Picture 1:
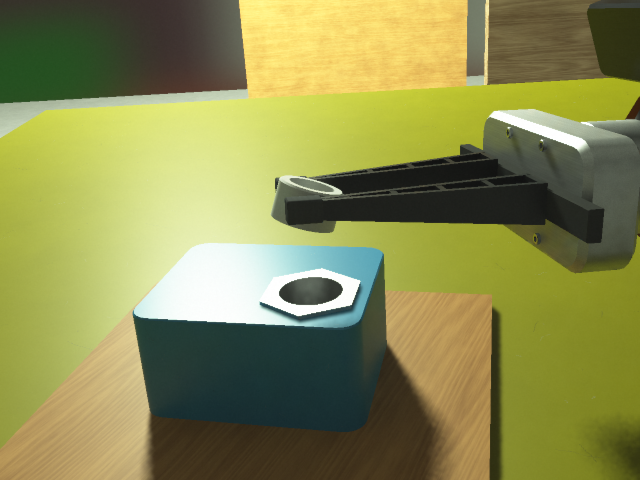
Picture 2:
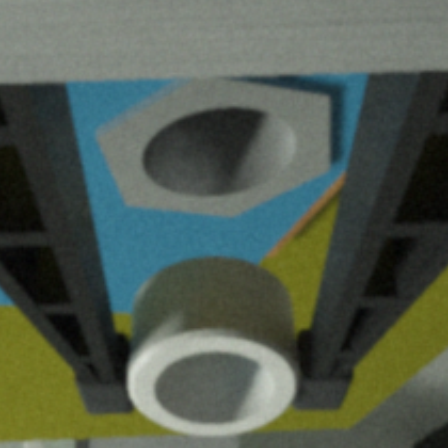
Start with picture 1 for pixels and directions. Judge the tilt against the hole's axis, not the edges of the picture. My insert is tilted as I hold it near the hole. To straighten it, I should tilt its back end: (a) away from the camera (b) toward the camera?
b

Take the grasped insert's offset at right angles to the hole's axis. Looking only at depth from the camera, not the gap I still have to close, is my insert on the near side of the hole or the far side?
It's on the far side.

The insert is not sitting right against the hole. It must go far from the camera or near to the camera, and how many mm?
Near to the camera, by 4.2 mm.

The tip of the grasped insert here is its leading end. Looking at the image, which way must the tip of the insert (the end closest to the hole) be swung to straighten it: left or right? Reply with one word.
right

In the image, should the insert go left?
No

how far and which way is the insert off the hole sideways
1.3 mm left

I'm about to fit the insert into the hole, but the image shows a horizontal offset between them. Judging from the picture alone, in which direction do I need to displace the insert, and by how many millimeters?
Right, 1.3 mm.
